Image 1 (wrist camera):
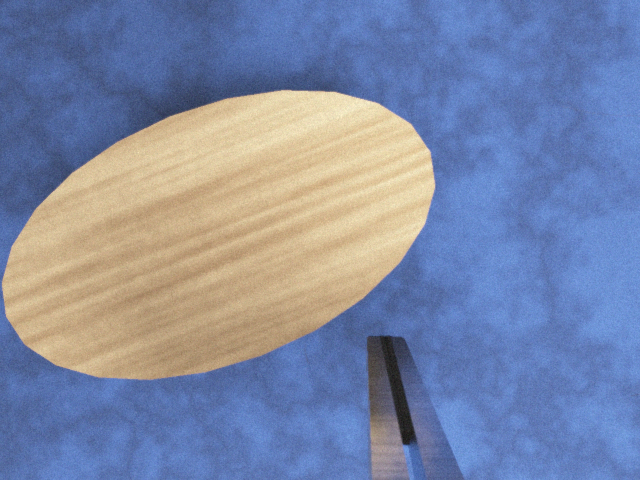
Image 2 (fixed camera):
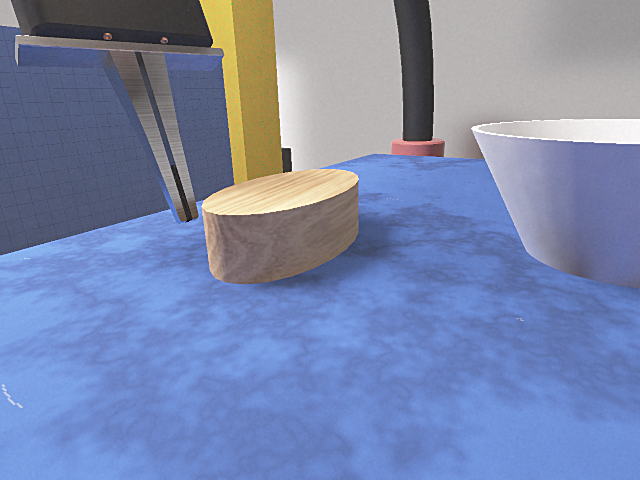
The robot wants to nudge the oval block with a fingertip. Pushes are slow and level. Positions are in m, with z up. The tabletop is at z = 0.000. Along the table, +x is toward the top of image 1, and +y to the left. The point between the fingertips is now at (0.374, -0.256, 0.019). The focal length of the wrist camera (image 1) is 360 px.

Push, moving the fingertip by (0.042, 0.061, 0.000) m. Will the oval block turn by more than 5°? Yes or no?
No

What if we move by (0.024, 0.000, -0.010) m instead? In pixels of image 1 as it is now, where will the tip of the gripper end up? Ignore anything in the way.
(380, 271)

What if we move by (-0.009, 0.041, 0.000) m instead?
(270, 366)

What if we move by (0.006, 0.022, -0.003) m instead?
(323, 323)
